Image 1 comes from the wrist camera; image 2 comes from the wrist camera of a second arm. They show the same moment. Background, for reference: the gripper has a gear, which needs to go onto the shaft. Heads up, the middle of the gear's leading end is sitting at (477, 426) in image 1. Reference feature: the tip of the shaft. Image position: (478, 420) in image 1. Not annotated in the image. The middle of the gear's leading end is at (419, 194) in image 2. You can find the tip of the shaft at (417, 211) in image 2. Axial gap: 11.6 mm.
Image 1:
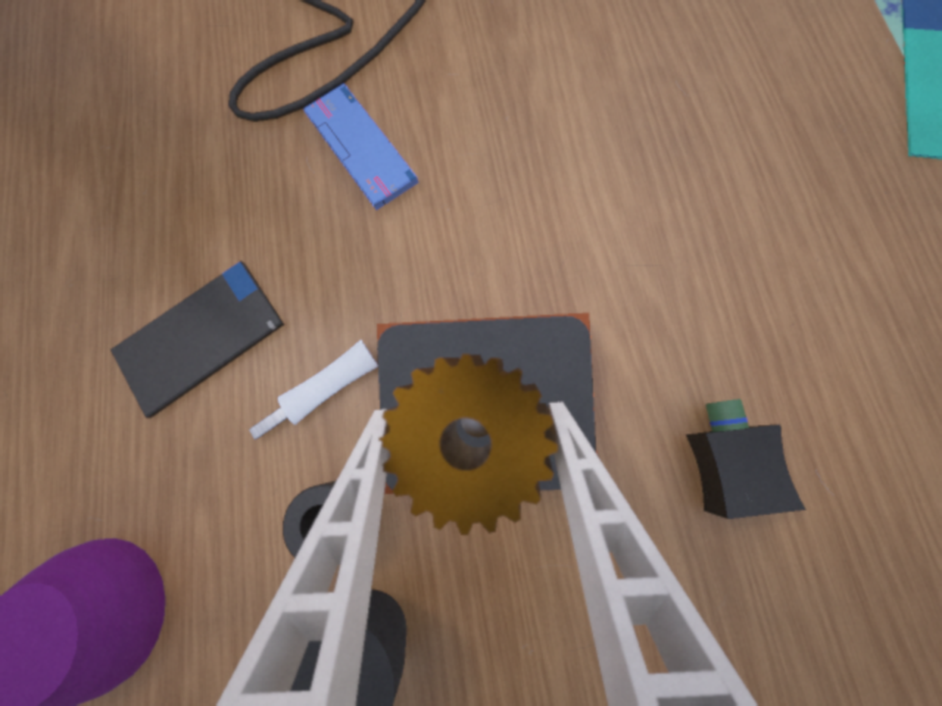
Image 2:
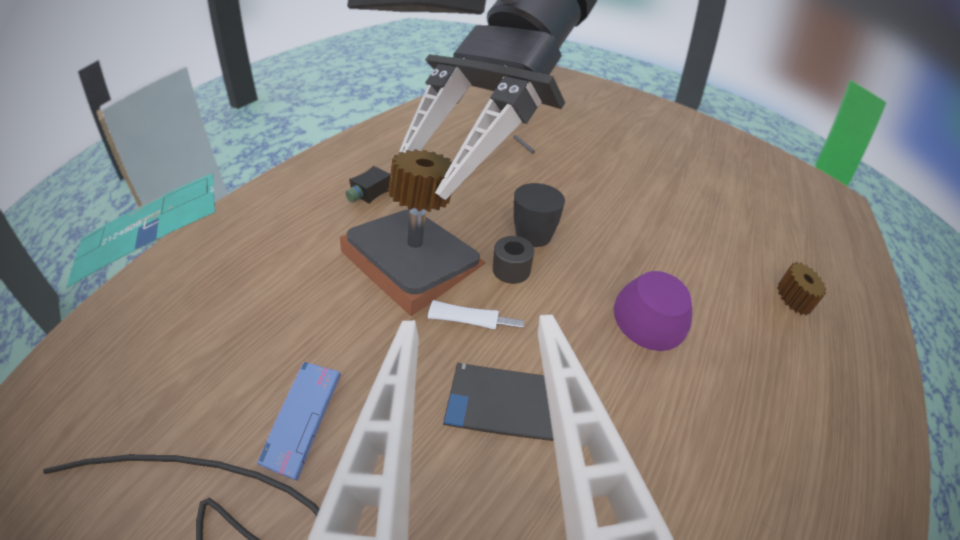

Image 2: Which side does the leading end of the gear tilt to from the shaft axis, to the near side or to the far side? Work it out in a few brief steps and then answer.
If it were straight, the gear would be seen about 63° from end-on
It's seen about 60° from end-on
Its back end leans 63 - 60 = 3° to the near side, so its leading end points to the far side
Answer: far side

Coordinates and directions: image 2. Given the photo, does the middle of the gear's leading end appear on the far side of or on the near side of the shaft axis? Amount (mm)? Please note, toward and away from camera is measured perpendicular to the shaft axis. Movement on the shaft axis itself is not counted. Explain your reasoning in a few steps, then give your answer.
Leading end at (419, 194), shaft at (417, 211)
Gap along the axis ≈ 11.6 mm
Pushed straight on, it lands at (417, 211)
Its miss has a component of 0.1 px to the far side
Scale that way ≈ 0.79 px/mm
Offset = 0.1 / 0.79 = 0.1 mm
Answer: far side, 0.1 mm
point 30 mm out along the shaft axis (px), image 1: (472, 440)
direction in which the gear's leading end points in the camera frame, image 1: [0.13, 0.00, 0.99]
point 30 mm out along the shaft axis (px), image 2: (422, 166)
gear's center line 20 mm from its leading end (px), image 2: (424, 165)
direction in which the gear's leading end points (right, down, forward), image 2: [-0.22, 0.75, 0.62]
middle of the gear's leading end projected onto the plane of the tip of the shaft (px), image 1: (478, 420)
